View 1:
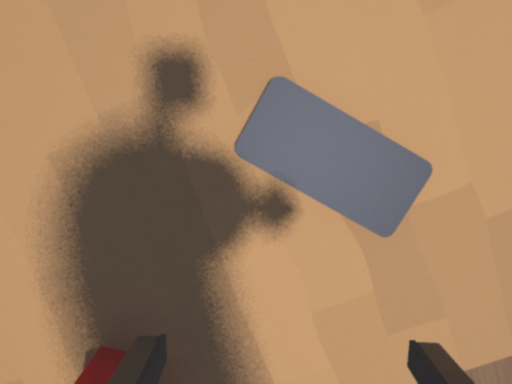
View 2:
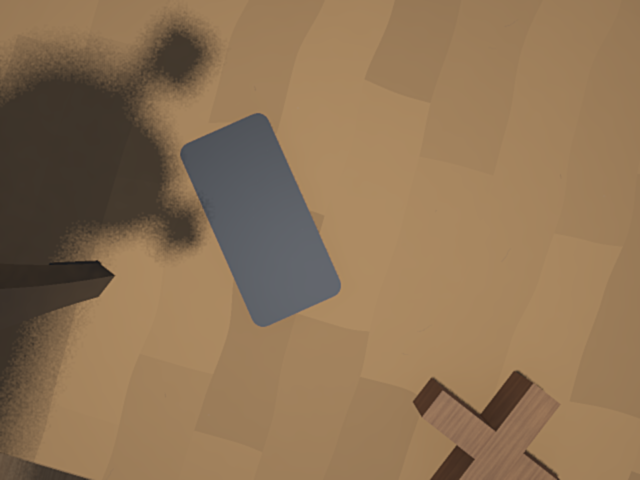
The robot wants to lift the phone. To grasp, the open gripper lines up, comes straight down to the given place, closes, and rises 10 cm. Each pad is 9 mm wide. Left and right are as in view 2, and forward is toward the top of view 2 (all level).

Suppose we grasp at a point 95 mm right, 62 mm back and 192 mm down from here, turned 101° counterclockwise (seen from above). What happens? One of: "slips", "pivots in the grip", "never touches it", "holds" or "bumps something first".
bumps something first
